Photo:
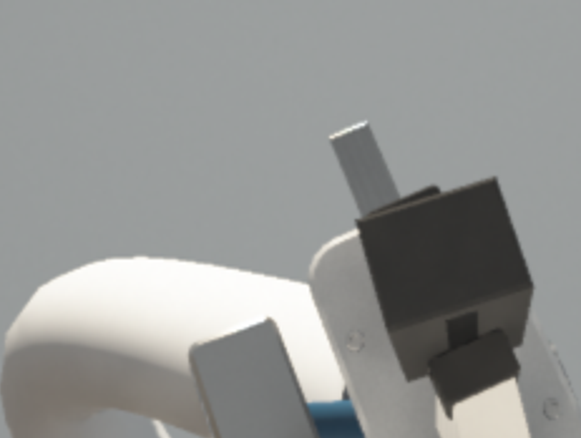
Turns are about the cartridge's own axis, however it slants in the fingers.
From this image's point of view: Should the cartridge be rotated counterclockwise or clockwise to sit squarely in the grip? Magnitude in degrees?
6° counterclockwise

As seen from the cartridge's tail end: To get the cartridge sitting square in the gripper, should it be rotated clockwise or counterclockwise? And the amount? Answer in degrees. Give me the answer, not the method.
6° clockwise

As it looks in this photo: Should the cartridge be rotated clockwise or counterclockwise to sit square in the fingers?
counterclockwise
